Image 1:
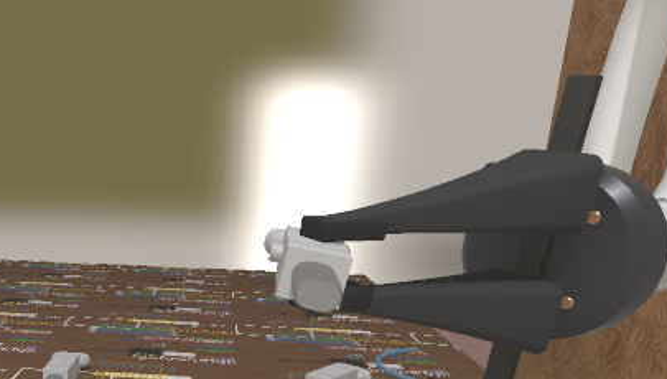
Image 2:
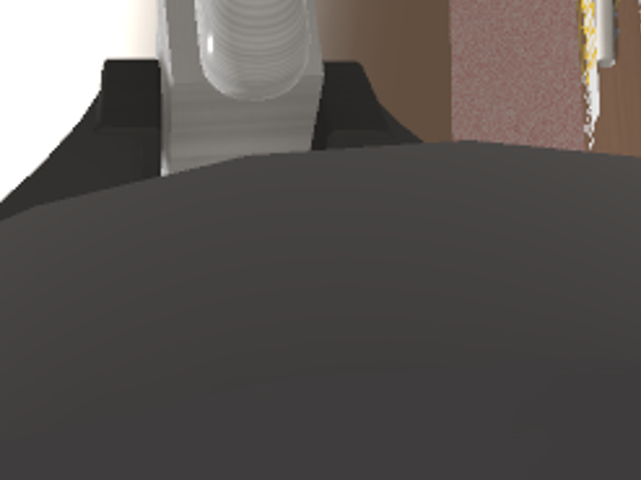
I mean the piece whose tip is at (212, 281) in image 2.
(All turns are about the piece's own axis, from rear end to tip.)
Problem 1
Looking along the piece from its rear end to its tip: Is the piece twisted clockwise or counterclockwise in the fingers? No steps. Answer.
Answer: counterclockwise
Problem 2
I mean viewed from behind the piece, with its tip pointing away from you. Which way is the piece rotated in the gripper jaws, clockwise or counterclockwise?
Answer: counterclockwise
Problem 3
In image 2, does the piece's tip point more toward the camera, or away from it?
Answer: away
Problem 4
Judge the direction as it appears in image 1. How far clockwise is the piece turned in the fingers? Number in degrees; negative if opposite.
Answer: +5.0
